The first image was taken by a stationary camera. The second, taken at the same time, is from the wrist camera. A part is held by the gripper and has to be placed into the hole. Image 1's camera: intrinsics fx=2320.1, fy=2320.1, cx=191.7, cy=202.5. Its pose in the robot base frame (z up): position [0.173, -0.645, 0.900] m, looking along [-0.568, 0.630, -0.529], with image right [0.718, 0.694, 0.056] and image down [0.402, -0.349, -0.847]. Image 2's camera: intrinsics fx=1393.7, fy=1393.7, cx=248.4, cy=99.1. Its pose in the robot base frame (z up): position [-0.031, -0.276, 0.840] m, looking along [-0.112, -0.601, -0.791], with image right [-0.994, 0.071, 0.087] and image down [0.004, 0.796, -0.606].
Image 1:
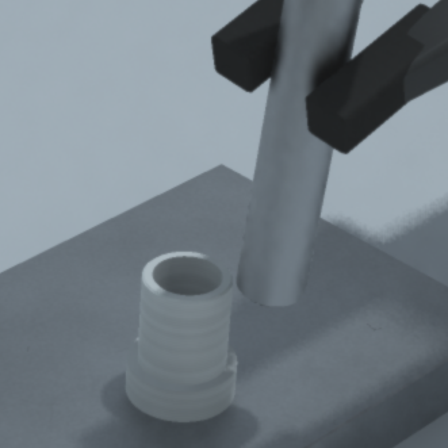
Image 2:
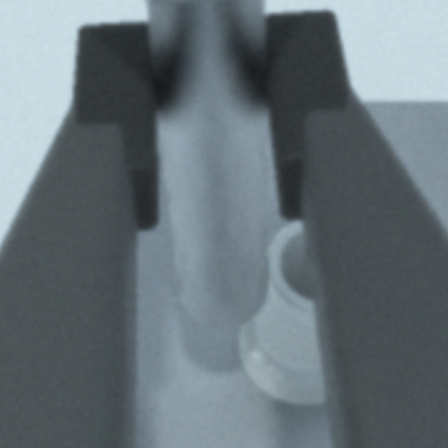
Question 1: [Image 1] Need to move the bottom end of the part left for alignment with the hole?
yes

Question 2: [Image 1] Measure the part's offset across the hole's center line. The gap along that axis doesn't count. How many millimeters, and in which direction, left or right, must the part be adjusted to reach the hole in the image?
15 mm, left

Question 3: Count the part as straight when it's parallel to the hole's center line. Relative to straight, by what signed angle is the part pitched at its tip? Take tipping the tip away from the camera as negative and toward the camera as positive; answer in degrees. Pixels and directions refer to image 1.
-4°

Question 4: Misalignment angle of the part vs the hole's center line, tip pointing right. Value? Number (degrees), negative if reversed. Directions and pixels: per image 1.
-4

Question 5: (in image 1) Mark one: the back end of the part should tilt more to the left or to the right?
left

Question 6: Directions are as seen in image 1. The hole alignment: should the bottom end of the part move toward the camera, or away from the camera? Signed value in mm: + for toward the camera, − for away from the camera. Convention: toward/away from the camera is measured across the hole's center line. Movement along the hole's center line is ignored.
-6

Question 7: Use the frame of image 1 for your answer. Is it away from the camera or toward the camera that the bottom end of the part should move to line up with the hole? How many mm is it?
away, 6 mm

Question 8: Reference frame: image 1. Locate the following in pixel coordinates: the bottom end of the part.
(270, 288)

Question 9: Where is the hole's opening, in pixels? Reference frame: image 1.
(187, 275)

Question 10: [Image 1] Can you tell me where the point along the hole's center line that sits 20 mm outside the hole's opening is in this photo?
(193, 183)

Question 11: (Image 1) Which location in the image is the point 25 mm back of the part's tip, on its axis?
(290, 178)

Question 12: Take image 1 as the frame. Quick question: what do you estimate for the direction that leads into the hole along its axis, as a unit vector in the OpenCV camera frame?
[-0.06, 0.85, 0.53]

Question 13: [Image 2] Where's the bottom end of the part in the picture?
(224, 291)

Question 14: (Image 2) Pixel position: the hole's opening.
(322, 264)

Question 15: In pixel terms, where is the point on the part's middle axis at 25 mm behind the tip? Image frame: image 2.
(218, 195)

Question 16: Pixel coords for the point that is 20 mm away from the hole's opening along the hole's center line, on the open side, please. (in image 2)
(341, 190)

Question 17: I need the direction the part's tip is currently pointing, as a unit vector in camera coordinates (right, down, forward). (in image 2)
[0.02, 0.61, 0.79]

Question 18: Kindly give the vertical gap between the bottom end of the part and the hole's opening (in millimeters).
2 mm

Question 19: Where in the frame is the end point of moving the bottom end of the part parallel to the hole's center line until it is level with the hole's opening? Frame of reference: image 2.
(222, 300)

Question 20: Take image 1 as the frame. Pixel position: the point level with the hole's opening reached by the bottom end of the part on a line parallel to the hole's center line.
(269, 299)
